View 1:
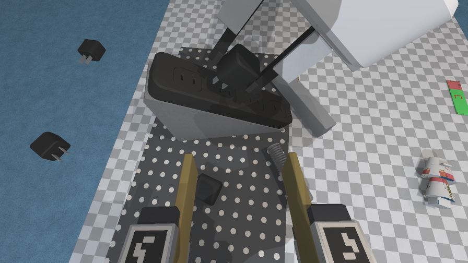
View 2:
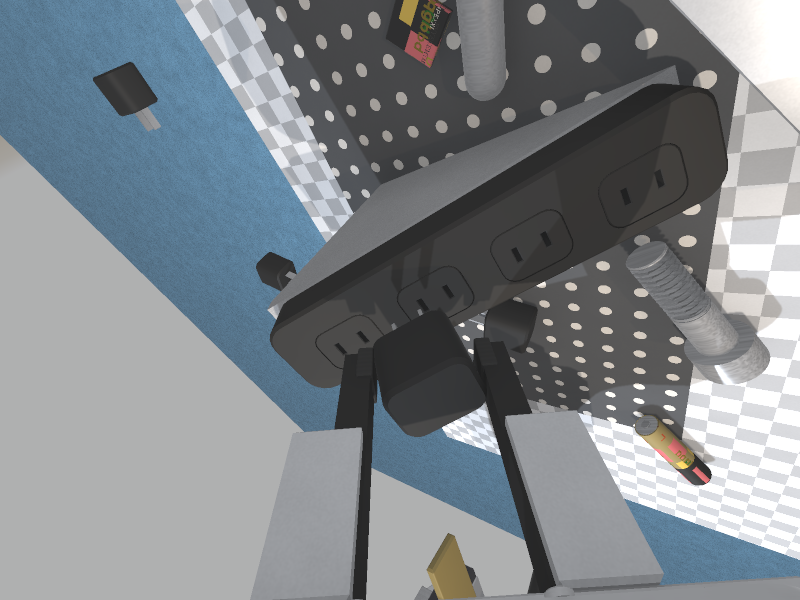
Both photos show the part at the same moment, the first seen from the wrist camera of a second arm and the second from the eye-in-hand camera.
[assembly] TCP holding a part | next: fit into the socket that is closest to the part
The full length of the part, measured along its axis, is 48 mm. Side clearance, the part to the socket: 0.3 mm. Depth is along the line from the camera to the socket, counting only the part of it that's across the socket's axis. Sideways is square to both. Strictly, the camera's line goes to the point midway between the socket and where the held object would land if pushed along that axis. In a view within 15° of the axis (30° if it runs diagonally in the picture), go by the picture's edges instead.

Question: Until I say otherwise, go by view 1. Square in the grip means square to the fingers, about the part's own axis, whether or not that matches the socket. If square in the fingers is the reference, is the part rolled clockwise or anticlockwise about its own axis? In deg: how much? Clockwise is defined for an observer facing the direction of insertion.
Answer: 22° anticlockwise
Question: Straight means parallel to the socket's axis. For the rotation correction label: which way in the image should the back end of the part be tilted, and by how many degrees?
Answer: Left, 9°
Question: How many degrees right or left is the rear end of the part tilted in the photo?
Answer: 9° right.
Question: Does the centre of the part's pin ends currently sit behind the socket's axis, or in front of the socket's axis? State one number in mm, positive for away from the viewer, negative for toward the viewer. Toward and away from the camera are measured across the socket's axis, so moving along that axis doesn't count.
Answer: -8
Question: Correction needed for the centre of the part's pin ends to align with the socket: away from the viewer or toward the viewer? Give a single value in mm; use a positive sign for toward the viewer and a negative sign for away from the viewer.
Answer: -8
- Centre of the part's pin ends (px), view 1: [217, 84]
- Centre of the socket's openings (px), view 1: [225, 91]
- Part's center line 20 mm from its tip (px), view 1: [229, 75]
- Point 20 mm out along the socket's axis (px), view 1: [235, 81]
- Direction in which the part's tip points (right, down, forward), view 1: [-0.68, 0.29, 0.67]
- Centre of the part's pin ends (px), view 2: [408, 321]
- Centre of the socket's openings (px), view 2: [435, 298]
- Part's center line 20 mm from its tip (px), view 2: [419, 349]
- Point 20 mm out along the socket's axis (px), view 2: [440, 325]
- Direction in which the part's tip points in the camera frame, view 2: [-0.17, -0.48, 0.86]
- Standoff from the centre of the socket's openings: 7 mm
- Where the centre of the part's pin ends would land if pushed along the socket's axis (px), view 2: [408, 312]
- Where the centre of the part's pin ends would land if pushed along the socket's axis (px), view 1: [214, 87]
